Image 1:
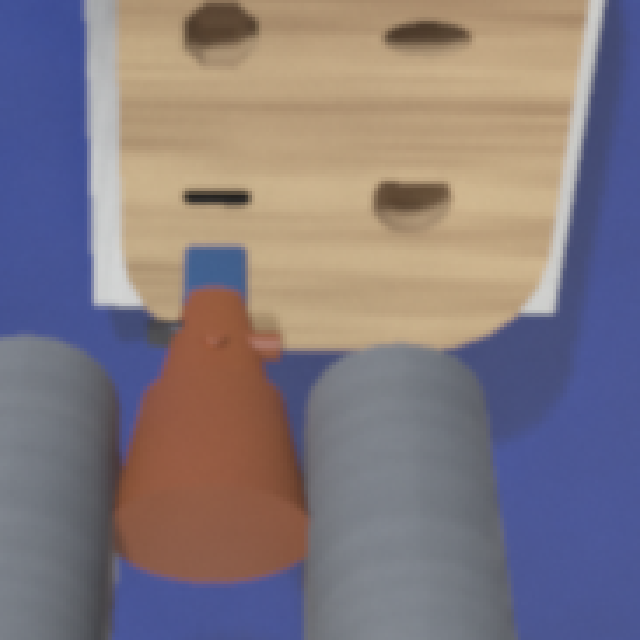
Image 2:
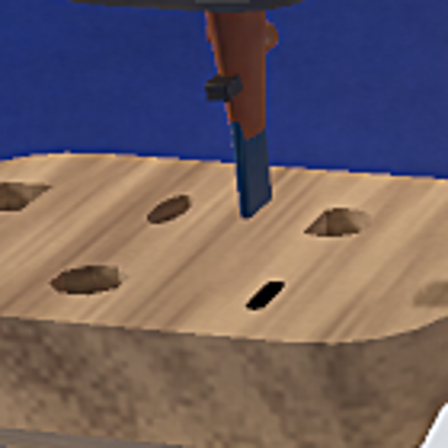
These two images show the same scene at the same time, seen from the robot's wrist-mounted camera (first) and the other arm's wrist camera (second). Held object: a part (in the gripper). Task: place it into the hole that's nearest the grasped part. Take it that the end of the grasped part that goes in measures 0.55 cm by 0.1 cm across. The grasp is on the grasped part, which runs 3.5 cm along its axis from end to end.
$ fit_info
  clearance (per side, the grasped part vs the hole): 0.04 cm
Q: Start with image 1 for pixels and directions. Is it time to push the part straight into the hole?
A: Yes. It's lined up and straight, so slide it straight in.

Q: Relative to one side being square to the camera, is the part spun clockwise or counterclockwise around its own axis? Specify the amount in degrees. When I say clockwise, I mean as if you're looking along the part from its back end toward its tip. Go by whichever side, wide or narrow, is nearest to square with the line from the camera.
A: 0°

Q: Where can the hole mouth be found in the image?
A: x=217, y=197

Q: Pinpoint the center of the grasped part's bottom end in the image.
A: x=216, y=250

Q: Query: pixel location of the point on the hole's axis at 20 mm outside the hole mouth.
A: x=214, y=336

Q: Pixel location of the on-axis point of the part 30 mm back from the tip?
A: x=211, y=484

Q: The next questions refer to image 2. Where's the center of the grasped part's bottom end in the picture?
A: x=256, y=207

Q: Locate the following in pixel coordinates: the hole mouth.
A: x=265, y=295

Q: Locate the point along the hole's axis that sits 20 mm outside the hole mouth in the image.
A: x=242, y=67

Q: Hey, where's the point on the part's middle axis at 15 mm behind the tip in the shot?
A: x=238, y=31

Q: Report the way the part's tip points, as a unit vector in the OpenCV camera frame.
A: [0.00, 0.88, 0.48]

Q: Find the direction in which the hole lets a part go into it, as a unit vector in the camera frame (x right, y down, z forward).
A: [0.00, 0.88, 0.48]

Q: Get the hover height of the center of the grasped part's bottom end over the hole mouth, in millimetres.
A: 8 mm

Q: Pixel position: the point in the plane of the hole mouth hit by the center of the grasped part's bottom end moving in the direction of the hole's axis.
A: x=265, y=295

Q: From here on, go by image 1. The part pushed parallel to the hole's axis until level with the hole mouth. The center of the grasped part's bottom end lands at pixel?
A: x=217, y=197
